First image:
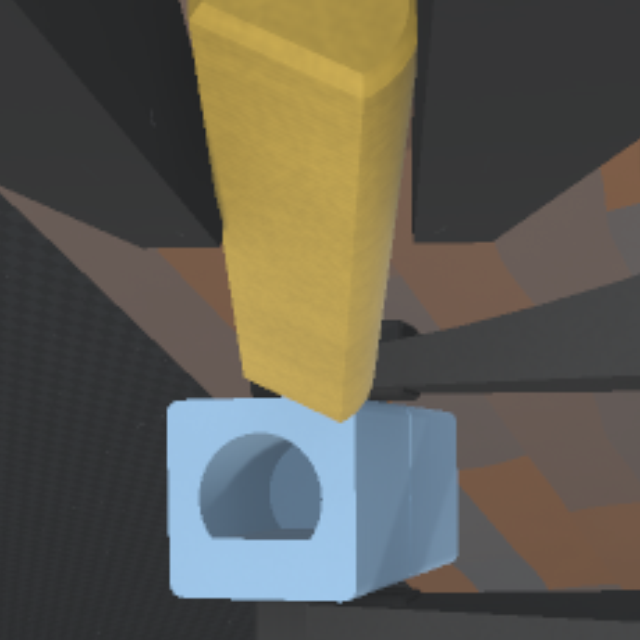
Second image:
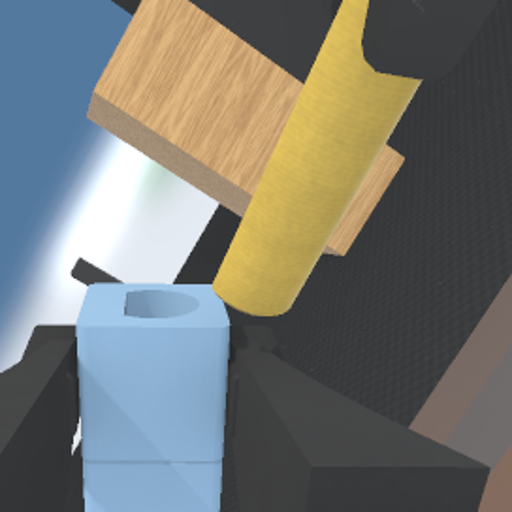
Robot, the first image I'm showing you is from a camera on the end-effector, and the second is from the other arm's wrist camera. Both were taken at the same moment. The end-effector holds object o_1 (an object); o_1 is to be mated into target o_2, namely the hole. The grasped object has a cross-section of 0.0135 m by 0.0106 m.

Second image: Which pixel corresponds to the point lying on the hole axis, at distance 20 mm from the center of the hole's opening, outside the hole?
(153, 171)

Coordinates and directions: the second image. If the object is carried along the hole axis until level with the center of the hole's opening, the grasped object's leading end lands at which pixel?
(244, 319)

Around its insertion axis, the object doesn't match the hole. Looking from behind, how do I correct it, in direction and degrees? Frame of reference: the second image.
Counter-clockwise by 24°

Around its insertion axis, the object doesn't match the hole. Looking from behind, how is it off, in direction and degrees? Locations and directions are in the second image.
Clockwise by 24°

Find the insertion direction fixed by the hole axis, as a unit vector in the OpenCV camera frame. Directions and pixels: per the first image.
[0.30, -0.06, 0.95]

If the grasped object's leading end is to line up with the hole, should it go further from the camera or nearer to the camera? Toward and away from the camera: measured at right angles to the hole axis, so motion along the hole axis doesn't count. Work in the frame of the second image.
Further

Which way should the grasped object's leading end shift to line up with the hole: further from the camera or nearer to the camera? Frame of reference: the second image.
Further

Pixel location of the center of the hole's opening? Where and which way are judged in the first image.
(259, 499)

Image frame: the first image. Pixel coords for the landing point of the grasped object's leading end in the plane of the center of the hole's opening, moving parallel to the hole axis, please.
(323, 374)

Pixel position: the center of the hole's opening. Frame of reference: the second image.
(153, 303)

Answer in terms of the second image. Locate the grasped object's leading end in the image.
(246, 288)

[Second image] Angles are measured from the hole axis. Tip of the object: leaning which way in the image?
Left

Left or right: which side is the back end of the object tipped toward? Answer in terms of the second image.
Right

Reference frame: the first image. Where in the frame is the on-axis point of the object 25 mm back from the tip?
(308, 261)

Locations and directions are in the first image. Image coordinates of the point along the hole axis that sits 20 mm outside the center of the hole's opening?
(177, 506)

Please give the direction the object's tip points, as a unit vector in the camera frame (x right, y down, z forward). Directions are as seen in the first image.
[-0.04, 0.24, 0.97]

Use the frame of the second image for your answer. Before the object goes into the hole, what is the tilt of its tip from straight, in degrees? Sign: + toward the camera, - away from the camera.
-19°

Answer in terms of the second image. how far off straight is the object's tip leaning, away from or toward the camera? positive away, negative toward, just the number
+19°

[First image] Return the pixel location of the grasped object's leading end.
(308, 371)
